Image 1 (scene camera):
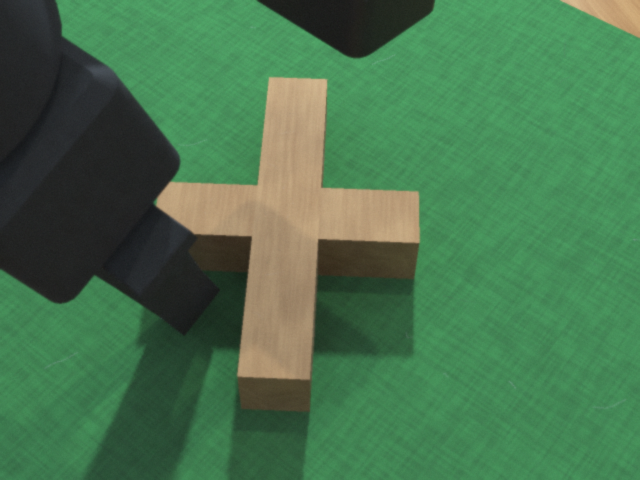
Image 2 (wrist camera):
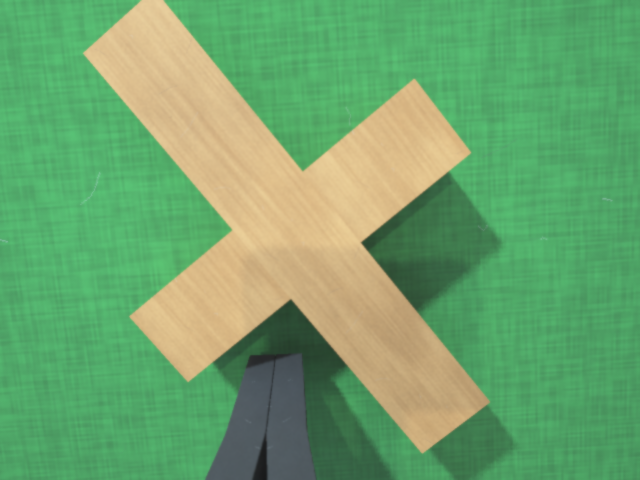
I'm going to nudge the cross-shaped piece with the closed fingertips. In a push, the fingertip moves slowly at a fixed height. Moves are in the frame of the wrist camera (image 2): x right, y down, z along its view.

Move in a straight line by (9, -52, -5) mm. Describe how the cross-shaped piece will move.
It slides along with almost no turn.

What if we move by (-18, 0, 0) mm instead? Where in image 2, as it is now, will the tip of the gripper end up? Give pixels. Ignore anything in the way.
(224, 379)
